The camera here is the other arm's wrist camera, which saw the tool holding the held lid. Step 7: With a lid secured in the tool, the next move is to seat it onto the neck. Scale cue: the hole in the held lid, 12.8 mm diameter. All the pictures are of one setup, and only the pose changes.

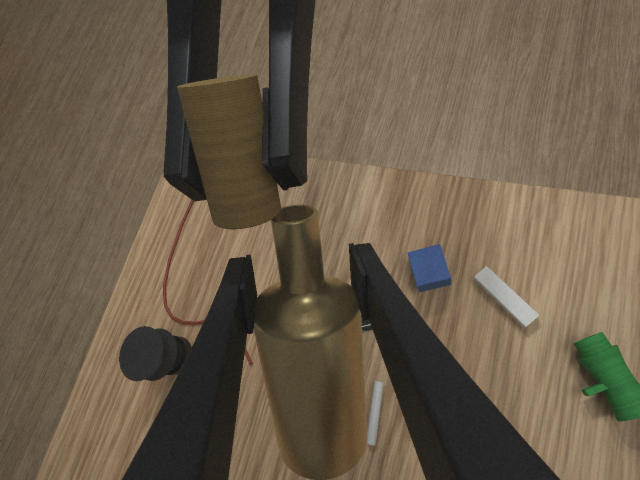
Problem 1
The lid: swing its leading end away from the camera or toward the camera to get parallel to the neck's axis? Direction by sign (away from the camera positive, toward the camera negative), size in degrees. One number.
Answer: +1
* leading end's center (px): (247, 214)

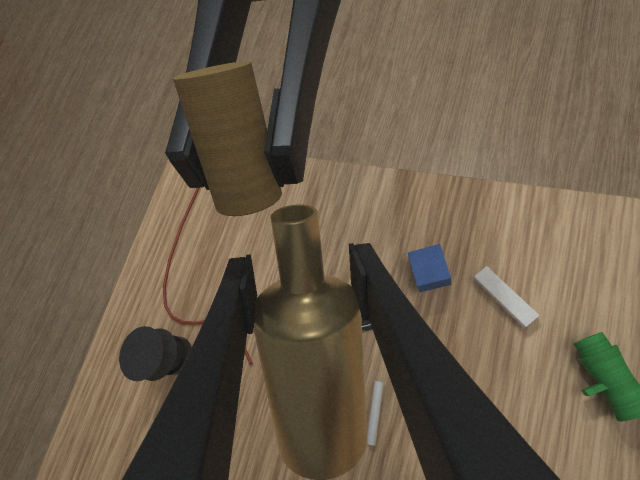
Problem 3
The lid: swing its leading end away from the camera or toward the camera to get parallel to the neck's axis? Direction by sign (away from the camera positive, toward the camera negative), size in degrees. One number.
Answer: -3
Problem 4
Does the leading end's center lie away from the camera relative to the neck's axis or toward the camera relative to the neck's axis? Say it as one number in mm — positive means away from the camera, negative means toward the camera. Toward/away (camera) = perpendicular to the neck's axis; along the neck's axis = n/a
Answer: +4.2
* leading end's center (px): (249, 200)

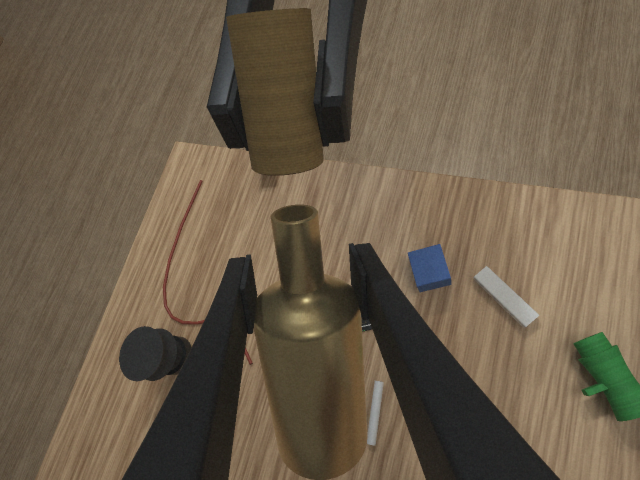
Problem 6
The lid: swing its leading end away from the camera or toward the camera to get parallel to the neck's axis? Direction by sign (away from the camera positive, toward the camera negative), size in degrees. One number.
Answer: 0
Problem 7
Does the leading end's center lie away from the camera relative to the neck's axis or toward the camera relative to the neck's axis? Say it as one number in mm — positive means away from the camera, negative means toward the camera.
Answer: 0.0
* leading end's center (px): (287, 164)

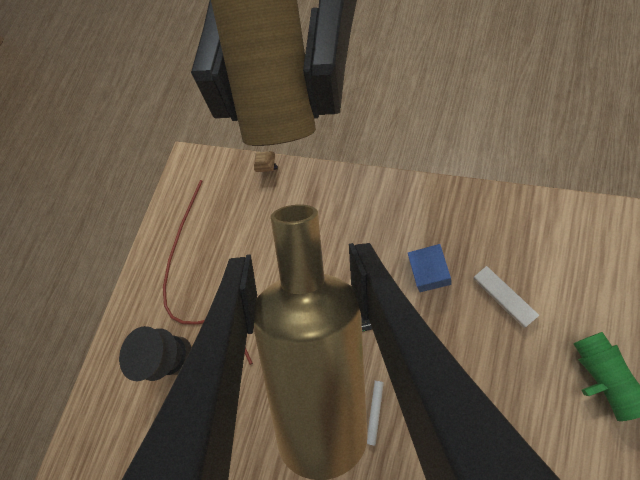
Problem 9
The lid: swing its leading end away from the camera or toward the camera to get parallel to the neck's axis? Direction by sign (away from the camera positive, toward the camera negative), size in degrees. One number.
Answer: +1
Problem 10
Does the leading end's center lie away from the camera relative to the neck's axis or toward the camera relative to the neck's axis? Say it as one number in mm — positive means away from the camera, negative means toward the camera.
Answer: +1.1
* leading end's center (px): (279, 136)

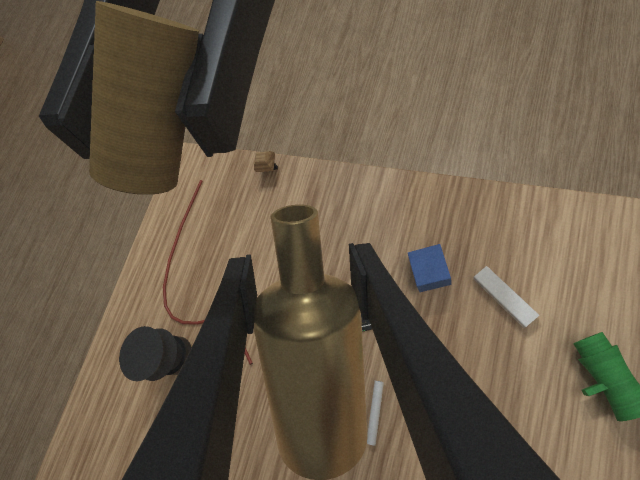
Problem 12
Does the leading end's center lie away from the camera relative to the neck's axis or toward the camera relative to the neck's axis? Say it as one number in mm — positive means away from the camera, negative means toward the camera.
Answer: -0.9
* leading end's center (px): (135, 177)

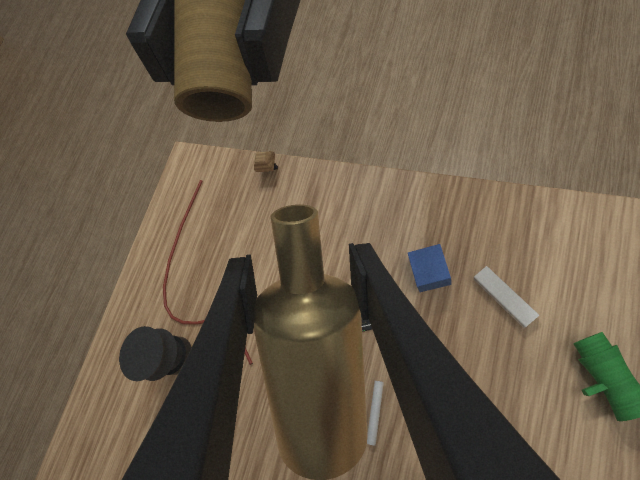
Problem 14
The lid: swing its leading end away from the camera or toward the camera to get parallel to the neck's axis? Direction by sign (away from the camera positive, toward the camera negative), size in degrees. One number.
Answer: +34
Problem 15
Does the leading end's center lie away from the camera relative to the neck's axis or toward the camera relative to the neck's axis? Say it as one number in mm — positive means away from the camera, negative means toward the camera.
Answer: +4.6
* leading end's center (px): (214, 106)

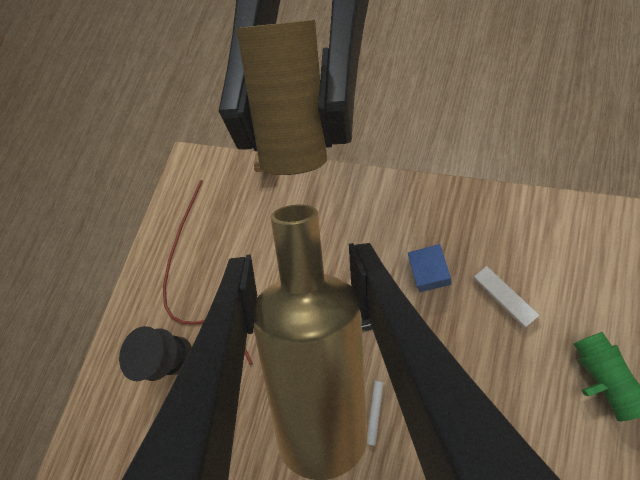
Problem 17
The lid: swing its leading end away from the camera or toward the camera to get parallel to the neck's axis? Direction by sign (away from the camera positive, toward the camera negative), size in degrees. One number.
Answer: -2
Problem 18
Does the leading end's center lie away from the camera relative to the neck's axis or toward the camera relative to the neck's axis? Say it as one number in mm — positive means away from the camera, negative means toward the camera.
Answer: +6.1
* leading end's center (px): (293, 163)
